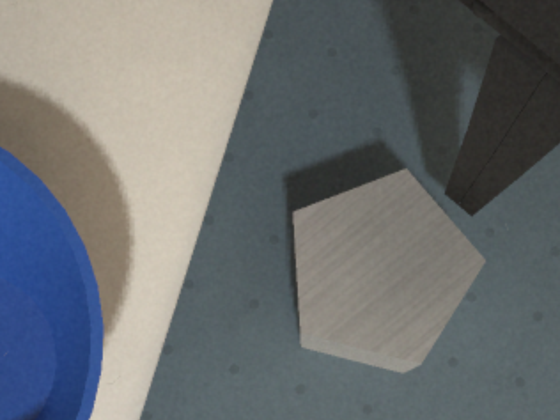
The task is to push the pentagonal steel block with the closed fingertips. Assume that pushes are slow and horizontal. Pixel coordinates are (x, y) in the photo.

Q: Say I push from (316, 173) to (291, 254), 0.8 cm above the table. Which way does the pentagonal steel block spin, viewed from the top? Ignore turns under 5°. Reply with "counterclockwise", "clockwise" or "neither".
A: counterclockwise
